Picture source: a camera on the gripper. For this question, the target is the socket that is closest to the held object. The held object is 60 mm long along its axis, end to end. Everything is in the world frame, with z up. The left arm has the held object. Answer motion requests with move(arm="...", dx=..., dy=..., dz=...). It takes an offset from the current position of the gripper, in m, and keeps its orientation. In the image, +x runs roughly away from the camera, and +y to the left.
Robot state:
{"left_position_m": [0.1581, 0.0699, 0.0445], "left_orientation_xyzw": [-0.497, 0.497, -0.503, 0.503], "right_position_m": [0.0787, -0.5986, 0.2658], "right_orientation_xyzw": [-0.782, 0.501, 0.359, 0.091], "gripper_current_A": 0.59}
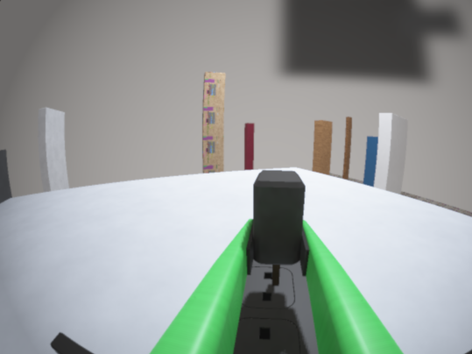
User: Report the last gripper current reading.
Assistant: 0.59 A
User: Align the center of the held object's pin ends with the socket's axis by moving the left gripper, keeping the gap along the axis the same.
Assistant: move(arm="left", dx=0.0033, dy=0.0048, dz=0.0000)
